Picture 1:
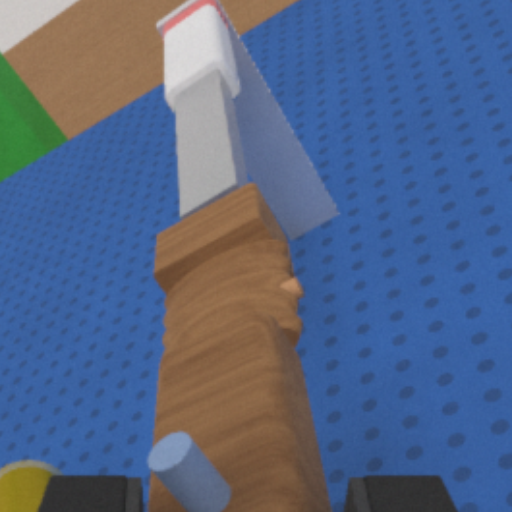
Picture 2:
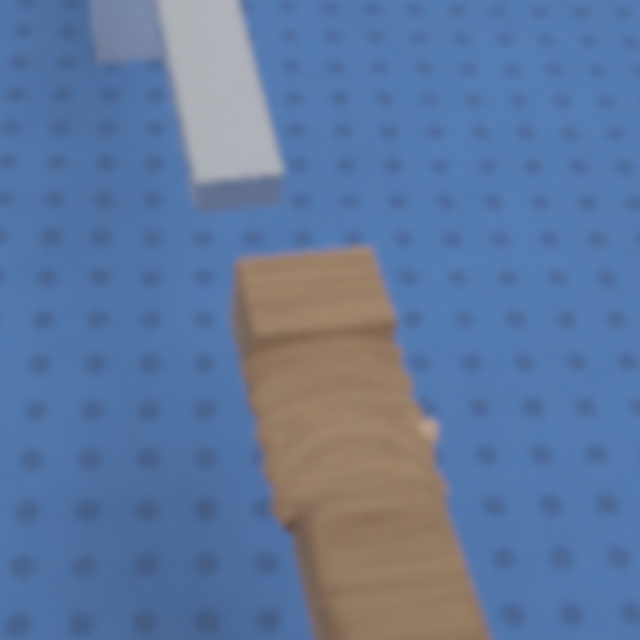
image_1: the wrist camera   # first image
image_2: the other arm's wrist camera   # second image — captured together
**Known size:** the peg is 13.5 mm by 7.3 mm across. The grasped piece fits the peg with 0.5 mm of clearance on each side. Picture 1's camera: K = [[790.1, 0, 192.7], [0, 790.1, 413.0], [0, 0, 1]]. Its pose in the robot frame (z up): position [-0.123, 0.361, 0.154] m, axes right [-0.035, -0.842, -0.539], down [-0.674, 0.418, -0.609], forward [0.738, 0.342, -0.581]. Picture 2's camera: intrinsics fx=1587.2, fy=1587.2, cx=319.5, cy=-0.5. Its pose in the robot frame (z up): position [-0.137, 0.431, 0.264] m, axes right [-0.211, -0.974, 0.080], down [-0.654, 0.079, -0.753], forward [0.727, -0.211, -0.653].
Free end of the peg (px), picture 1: [216, 214]
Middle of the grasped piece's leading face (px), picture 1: [222, 238]
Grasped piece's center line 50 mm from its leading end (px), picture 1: [233, 424]
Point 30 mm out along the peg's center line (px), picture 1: [226, 298]
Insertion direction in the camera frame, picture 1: [-0.03, -0.67, 0.74]
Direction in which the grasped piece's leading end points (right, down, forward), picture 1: [0.00, -0.63, 0.78]
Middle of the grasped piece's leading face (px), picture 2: [300, 284]
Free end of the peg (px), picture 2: [238, 193]
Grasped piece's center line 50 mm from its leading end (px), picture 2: [391, 607]
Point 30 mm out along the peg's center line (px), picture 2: [276, 354]
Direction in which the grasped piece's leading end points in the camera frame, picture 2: [-0.22, -0.60, 0.77]
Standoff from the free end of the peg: 24.2 mm
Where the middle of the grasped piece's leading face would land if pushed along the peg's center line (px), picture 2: [267, 157]
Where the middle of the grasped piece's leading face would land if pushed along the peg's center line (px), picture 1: [214, 175]
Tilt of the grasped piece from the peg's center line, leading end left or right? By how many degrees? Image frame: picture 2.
Left, 0.9 degrees
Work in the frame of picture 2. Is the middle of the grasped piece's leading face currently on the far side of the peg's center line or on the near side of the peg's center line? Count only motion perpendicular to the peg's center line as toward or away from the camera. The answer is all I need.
Near side
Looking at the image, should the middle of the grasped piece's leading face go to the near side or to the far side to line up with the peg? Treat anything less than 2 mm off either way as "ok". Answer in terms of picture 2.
Far side
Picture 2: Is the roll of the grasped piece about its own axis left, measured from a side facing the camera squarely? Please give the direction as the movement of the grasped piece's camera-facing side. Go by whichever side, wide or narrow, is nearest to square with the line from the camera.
No
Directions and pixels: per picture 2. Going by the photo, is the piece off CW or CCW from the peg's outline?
It's off 1.9° CW.
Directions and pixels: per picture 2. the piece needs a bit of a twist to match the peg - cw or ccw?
ccw
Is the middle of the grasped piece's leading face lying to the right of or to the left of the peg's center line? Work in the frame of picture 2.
Right
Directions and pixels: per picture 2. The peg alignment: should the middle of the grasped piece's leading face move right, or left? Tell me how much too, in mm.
Left, 5.5 mm
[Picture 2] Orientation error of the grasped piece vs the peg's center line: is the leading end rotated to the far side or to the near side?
Far side
